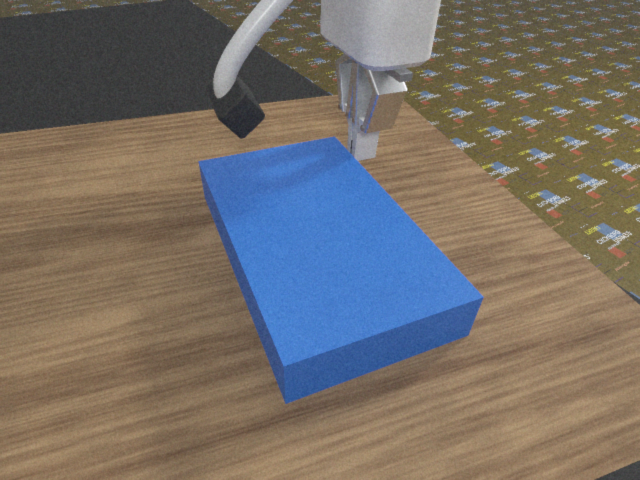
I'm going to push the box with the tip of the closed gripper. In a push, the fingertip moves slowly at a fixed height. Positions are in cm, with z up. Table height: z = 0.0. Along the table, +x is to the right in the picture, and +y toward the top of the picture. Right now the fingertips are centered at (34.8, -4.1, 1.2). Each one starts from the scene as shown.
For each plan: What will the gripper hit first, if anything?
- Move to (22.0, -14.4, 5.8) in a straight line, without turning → The box
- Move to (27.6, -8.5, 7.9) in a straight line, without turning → The box
